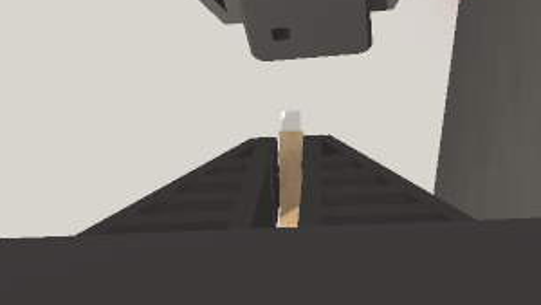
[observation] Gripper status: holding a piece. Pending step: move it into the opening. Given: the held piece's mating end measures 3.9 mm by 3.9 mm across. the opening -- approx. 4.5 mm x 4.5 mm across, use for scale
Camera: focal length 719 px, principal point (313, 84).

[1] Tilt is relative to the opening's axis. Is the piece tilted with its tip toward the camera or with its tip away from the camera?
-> It's tilted 14.4° with its tip toward the camera.
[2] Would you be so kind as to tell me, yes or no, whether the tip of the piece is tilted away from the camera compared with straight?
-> No
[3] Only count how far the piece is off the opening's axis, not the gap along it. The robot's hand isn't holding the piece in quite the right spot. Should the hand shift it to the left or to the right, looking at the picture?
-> It should shift it to the left.
